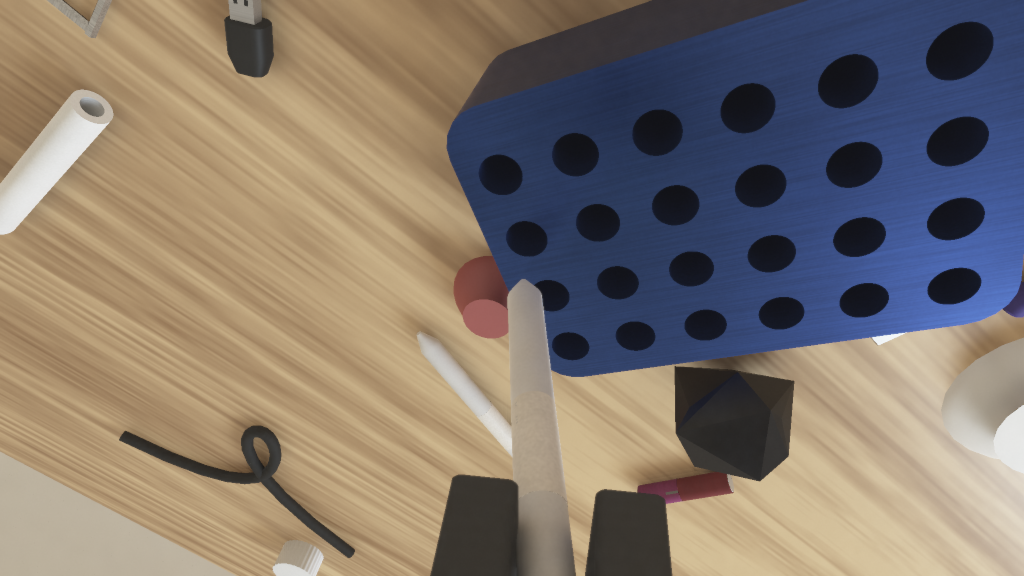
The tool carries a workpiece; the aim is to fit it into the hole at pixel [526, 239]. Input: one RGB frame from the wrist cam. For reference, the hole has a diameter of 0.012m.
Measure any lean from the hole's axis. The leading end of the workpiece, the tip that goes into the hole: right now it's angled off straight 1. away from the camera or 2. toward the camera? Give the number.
1
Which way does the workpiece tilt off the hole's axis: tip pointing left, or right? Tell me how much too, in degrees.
9.8 degrees left
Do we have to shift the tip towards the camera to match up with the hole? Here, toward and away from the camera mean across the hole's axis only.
yes
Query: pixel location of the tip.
(523, 282)
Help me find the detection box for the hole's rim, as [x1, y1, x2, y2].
[505, 221, 547, 256]
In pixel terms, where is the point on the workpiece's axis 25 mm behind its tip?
(527, 336)
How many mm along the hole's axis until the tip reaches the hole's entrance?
10.8 mm
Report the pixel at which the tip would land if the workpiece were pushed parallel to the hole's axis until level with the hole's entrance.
(529, 260)
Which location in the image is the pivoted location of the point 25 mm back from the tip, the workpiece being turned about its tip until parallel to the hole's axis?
(507, 342)
